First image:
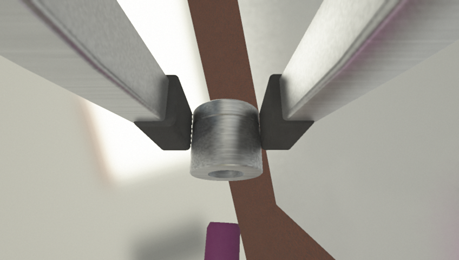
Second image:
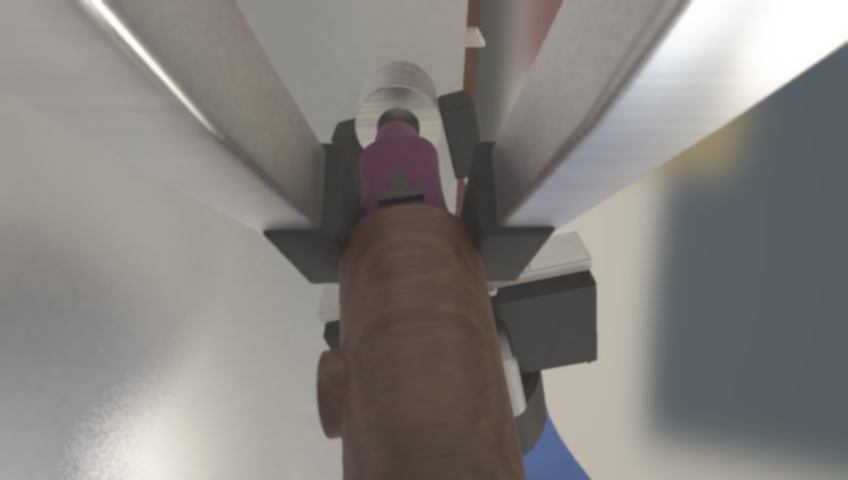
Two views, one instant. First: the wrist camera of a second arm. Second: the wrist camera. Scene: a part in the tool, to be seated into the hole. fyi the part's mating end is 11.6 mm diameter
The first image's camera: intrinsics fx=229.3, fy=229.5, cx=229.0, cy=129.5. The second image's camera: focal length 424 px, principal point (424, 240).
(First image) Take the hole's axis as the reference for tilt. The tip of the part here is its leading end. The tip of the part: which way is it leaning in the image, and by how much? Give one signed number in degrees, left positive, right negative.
-4°
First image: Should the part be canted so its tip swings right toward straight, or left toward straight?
Left
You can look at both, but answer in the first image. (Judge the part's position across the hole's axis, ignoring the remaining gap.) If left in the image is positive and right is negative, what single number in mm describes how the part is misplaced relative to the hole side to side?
+0.9 mm
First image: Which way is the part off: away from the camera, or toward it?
away
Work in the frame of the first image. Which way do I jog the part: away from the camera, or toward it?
toward
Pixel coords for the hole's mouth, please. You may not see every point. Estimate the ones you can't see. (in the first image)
(226, 174)
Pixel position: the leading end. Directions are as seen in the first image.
(223, 222)
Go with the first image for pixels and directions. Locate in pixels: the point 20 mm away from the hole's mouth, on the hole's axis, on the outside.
(226, 235)
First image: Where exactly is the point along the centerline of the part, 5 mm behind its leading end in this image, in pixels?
(223, 238)
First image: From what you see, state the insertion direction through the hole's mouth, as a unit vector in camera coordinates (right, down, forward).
[-0.01, -0.92, 0.39]
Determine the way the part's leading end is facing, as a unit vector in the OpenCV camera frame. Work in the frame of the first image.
[0.05, -0.92, 0.40]
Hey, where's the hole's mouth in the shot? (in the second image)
(398, 128)
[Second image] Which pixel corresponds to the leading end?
(396, 138)
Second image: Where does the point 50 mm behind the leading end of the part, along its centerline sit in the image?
(410, 262)
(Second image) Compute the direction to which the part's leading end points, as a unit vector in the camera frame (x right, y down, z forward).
[-0.10, -0.62, 0.78]
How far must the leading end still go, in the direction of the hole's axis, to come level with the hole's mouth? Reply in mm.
16.1 mm
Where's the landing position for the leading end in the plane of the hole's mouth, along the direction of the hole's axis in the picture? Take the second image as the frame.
(397, 114)
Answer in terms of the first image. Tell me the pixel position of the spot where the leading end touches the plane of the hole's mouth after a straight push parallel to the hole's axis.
(223, 176)
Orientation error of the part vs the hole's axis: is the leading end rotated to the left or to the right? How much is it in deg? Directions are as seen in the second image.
Left, 4°
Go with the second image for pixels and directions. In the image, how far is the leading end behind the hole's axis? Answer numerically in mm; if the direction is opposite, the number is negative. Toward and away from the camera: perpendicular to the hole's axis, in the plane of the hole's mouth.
-4.5
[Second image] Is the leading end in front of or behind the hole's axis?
In front
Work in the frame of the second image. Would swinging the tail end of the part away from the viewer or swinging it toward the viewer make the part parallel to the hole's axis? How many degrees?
Away, 1°
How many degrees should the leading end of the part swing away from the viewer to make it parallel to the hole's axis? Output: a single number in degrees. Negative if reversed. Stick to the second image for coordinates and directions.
-1
